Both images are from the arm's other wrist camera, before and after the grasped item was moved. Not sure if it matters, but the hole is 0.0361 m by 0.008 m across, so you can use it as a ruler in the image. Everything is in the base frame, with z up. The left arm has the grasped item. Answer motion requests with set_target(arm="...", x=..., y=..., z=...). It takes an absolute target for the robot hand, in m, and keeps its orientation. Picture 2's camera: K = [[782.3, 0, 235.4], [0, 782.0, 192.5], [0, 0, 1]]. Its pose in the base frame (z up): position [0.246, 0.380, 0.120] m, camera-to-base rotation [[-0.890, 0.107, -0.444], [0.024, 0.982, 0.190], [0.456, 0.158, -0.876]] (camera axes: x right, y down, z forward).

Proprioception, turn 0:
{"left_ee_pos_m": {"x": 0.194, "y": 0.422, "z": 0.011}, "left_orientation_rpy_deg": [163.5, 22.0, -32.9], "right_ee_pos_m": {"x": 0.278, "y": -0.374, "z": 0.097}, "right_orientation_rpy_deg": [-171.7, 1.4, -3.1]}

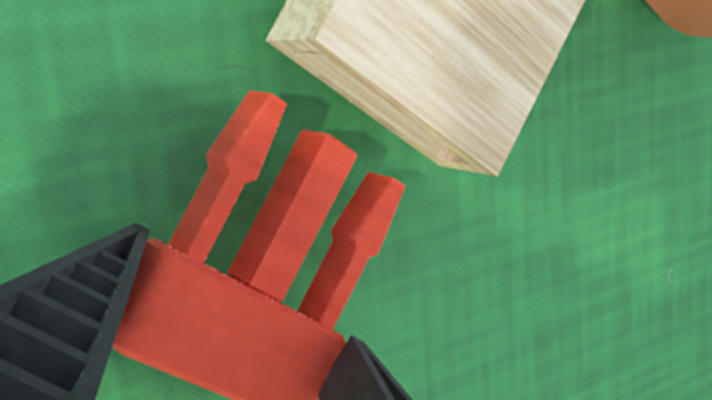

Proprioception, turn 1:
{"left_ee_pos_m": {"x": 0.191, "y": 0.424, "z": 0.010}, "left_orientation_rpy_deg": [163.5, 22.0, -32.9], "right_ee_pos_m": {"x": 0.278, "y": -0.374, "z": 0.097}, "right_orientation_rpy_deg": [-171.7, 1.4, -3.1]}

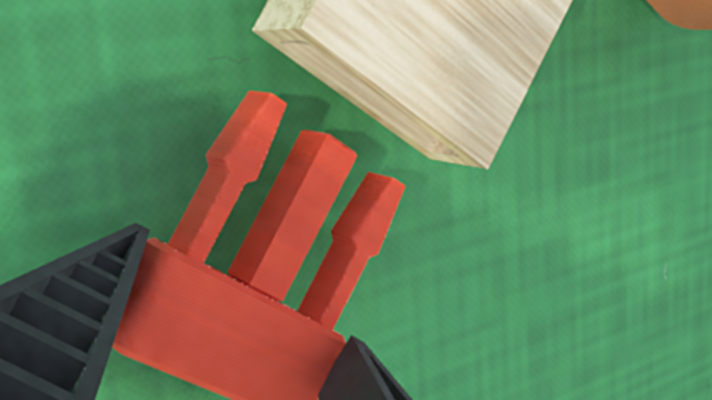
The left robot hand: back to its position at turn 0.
set_target(arm="left", x=0.194, y=0.422, z=0.011)

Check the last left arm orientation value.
[163.5, 22.0, -32.9]
